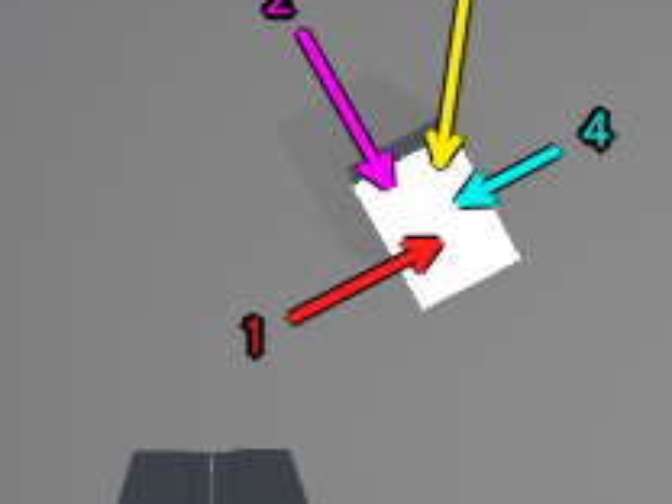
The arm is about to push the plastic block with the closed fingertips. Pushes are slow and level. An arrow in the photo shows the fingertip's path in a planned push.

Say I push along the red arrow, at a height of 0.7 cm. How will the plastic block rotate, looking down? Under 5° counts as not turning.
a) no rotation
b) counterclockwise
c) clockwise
b

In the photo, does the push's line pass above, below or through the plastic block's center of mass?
Below it

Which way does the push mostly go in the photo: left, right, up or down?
right

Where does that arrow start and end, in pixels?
From [292, 318] to [435, 243]
